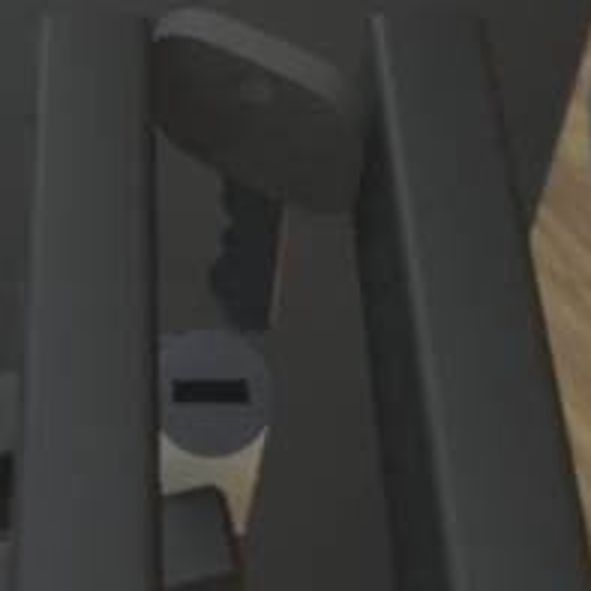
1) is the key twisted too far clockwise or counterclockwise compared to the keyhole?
clockwise

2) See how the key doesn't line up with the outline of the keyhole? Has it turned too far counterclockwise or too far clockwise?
clockwise

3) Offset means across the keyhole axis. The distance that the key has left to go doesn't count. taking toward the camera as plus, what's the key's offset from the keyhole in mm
-6 mm

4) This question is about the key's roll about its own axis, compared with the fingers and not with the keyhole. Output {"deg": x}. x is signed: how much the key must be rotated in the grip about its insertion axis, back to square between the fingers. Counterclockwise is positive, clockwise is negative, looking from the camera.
{"deg": 29}

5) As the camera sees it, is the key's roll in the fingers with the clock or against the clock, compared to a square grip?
with the clock

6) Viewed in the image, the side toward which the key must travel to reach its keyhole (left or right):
Left

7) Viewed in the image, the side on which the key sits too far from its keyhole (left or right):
Right

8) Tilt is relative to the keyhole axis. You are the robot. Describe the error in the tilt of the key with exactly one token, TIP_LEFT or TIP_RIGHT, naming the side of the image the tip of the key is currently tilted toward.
TIP_RIGHT

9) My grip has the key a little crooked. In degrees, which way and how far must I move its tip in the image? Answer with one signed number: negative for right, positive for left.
2°
